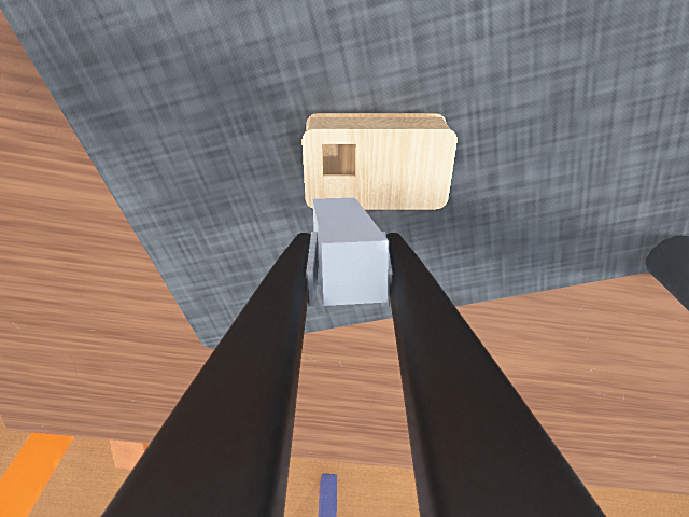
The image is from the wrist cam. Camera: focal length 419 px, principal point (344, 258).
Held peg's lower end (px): (334, 219)
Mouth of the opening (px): (338, 160)
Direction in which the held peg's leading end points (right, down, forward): [-0.11, -0.31, 0.95]
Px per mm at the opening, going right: 1.6
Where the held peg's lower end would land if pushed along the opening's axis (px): (337, 153)
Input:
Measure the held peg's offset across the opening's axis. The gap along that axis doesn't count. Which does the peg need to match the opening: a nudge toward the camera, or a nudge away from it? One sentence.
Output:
It needs a nudge away from the camera.
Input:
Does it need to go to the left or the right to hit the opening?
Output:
right
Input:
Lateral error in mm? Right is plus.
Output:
-1.2 mm
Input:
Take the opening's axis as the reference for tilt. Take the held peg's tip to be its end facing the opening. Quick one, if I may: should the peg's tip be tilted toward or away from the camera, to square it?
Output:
Toward
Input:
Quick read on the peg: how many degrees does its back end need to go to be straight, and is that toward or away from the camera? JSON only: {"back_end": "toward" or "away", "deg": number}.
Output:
{"back_end": "away", "deg": 16}
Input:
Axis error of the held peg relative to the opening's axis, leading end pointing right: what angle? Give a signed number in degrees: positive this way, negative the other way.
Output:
-5
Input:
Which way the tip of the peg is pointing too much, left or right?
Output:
It points too much to the left.
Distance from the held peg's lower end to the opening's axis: 4.8 mm
